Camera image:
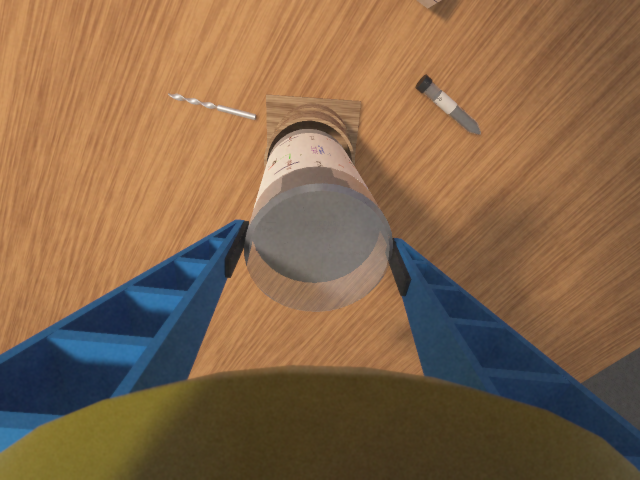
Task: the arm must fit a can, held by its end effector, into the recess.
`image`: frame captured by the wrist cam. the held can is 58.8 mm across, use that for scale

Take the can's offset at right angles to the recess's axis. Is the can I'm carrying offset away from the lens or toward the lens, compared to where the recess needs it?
It's offset away from the lens.
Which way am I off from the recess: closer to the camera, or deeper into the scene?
Deeper into the scene.
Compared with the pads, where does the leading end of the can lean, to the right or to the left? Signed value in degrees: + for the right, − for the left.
-4
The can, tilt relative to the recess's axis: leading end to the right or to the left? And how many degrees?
4° left
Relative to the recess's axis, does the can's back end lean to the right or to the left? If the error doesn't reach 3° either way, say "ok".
Right
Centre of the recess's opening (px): (309, 166)
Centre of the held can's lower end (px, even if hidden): (308, 171)
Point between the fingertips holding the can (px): (319, 237)
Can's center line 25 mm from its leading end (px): (310, 182)
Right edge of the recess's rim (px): (351, 172)
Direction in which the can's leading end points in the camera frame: [-0.08, -0.49, 0.87]
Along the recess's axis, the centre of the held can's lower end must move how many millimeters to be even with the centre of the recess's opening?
Can't tell exactly from nearly end-on: about 2 to 27 mm. A look from the side would settle it.
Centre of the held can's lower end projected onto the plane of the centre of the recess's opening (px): (309, 167)
